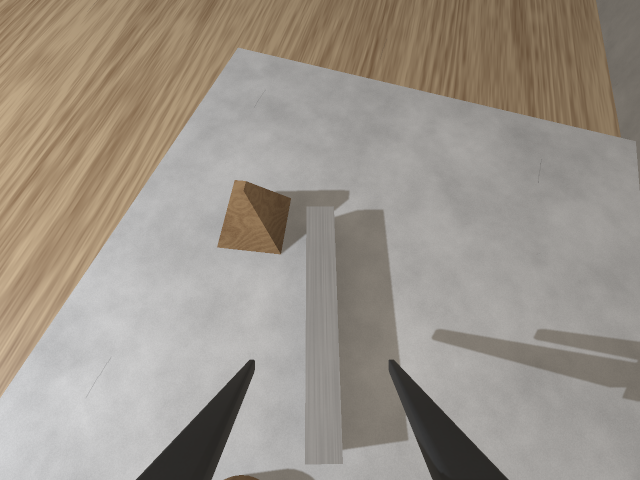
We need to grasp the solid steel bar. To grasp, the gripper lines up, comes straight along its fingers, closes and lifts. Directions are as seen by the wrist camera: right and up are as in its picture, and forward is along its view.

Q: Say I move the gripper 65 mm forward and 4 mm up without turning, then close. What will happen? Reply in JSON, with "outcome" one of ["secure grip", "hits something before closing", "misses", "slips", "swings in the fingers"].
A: {"outcome": "secure grip"}

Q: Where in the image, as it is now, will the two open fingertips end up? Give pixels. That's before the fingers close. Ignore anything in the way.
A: (274, 320) and (367, 320)
